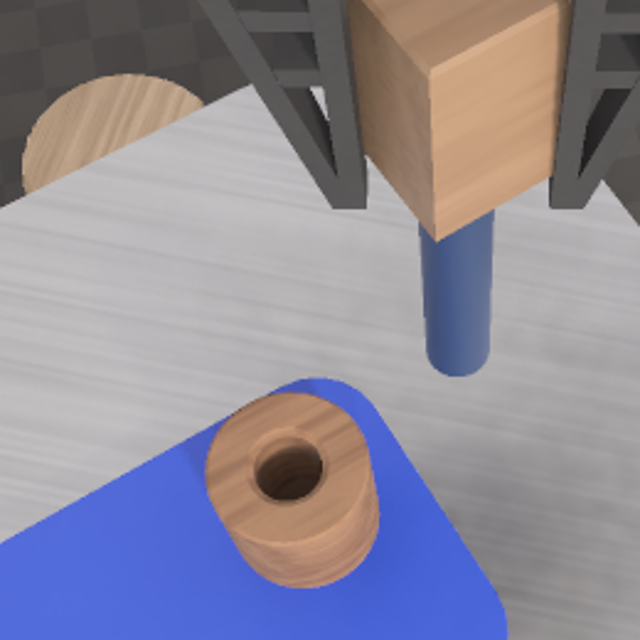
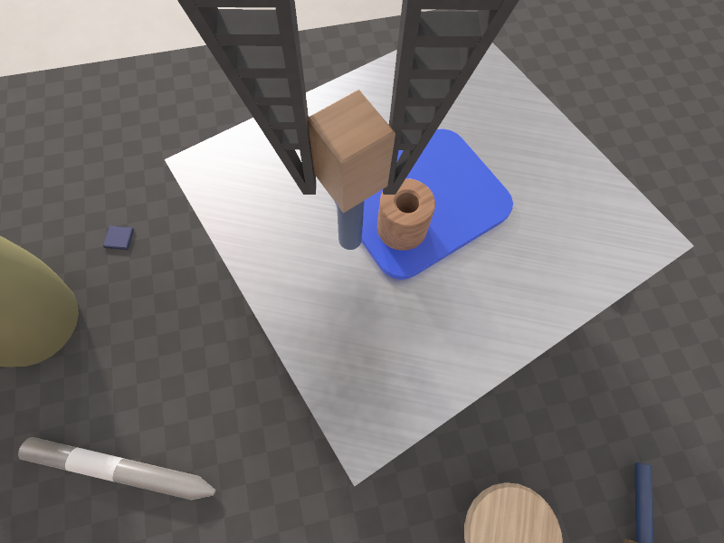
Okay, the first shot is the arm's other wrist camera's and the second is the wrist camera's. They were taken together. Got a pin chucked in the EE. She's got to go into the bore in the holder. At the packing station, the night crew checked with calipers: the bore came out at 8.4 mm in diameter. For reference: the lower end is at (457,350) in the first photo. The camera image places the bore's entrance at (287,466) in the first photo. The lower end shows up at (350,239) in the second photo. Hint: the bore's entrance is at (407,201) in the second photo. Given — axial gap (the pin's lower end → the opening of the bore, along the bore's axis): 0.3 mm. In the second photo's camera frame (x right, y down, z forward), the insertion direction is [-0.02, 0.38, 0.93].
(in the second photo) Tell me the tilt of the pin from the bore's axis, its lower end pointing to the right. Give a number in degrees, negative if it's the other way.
-1
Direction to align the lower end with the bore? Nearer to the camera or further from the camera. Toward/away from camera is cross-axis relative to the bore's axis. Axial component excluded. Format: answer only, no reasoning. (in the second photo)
further
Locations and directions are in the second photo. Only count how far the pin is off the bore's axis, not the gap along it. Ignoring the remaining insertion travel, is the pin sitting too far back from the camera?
No.
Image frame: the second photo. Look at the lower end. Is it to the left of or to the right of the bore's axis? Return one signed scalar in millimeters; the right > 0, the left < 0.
-18.6
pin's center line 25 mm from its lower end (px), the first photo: (456,242)
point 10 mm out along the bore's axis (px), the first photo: (276,436)
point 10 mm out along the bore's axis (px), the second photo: (411,186)
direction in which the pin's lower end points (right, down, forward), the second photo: [-0.03, 0.33, 0.94]
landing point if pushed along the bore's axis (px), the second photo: (350,240)
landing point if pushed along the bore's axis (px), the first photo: (457,351)
